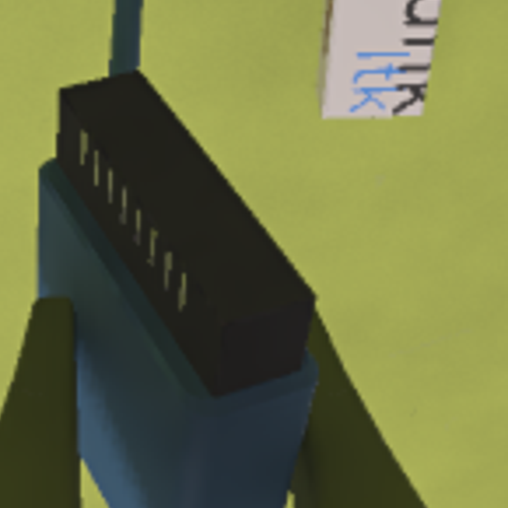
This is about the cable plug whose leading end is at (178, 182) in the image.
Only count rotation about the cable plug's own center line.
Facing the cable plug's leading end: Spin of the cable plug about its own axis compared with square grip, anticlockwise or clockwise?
Anticlockwise
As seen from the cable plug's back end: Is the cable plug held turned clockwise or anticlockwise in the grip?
Clockwise
